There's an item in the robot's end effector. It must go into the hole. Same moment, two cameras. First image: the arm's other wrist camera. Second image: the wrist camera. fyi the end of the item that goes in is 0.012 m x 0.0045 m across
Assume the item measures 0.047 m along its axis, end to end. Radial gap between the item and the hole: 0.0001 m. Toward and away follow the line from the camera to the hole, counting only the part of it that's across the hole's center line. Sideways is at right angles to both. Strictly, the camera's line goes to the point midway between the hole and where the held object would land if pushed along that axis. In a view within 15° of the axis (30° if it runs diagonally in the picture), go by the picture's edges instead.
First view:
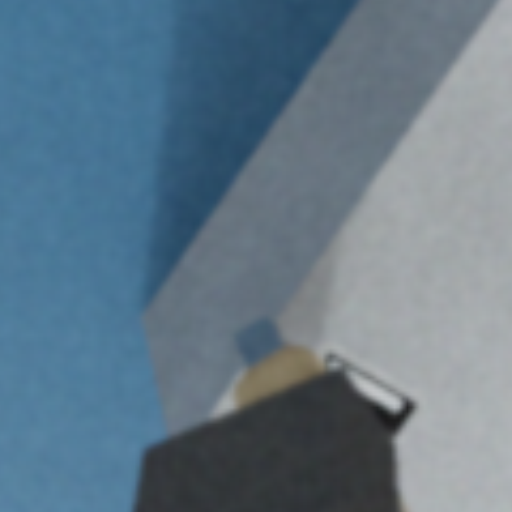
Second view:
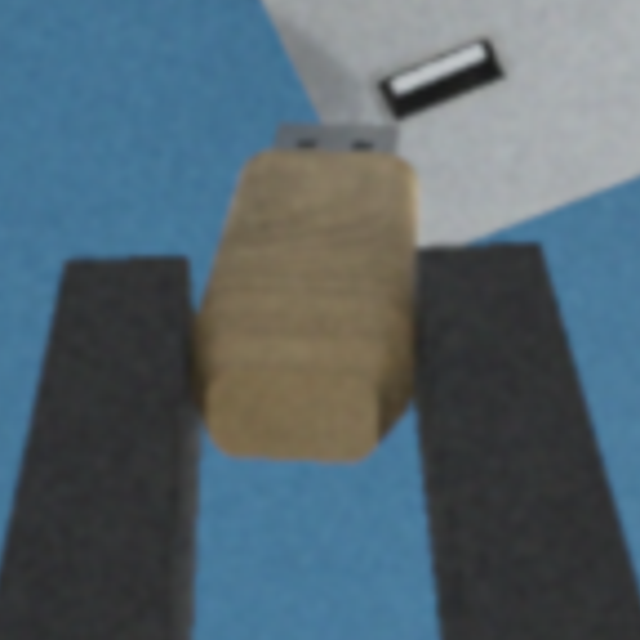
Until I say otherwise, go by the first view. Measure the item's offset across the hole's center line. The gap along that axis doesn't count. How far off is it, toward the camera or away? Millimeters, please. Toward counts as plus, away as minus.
+9.3 mm
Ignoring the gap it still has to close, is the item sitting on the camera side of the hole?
Yes
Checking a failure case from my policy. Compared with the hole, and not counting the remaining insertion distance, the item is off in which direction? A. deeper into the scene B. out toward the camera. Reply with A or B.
B
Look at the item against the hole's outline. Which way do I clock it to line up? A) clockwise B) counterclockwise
B
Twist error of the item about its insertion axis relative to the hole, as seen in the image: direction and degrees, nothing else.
clockwise 25°
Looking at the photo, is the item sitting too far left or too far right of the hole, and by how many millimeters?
Too far left, 6.6 mm
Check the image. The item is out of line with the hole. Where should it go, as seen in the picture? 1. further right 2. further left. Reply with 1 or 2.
1
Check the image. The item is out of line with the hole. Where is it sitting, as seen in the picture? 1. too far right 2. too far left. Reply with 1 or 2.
2
